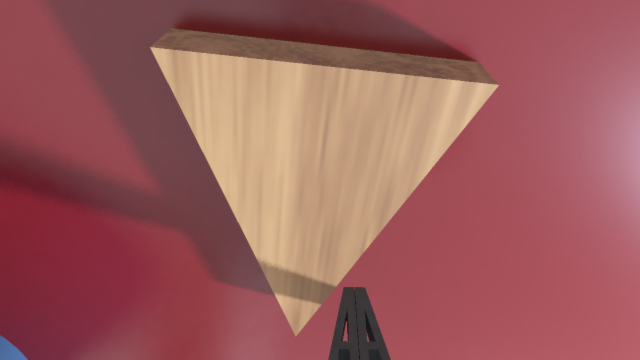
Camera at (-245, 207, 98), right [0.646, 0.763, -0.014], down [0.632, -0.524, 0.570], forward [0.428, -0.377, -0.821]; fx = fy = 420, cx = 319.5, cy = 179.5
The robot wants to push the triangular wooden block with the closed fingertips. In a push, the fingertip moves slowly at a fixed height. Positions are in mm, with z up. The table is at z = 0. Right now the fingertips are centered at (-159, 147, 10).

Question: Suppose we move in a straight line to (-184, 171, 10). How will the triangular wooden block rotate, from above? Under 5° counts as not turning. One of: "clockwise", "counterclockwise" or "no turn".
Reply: no turn
